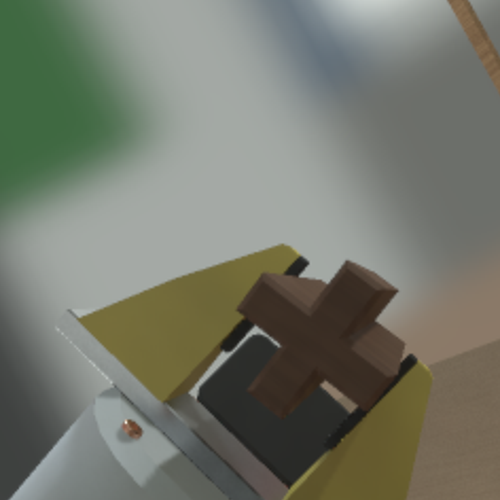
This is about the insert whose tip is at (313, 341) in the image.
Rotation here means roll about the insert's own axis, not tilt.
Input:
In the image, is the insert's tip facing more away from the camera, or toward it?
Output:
toward
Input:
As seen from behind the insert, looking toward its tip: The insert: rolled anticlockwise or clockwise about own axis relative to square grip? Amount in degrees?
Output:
5° clockwise
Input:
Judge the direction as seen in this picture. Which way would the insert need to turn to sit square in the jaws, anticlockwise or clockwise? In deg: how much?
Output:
5° clockwise
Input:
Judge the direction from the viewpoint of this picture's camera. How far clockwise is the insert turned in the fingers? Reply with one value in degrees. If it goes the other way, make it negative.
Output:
-5
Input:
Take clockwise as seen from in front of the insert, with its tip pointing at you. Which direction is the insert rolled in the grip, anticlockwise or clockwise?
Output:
anticlockwise
